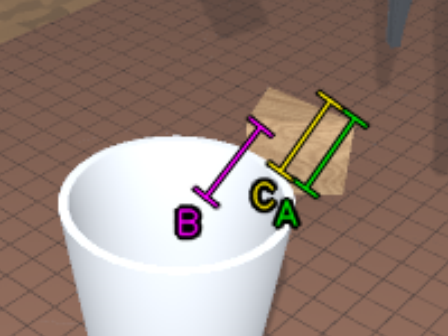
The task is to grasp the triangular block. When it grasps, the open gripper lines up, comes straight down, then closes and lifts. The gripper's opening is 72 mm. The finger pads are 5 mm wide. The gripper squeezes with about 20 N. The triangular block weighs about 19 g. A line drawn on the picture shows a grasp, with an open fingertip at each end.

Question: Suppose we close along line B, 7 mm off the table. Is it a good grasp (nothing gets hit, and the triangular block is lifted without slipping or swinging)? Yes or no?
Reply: No
